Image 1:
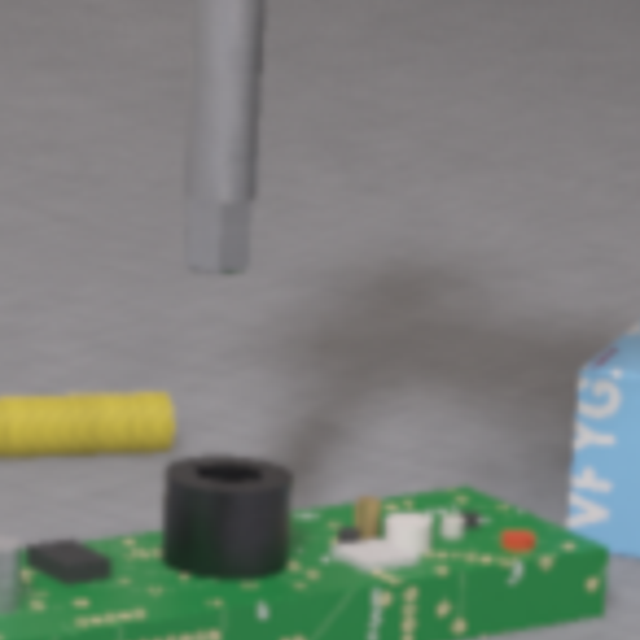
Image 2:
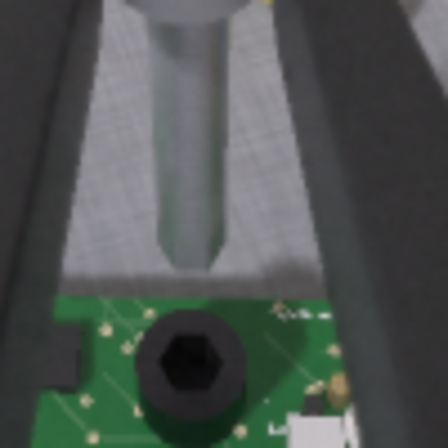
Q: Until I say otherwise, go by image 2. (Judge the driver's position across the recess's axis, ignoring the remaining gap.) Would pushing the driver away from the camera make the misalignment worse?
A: Yes
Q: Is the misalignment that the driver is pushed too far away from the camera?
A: Yes
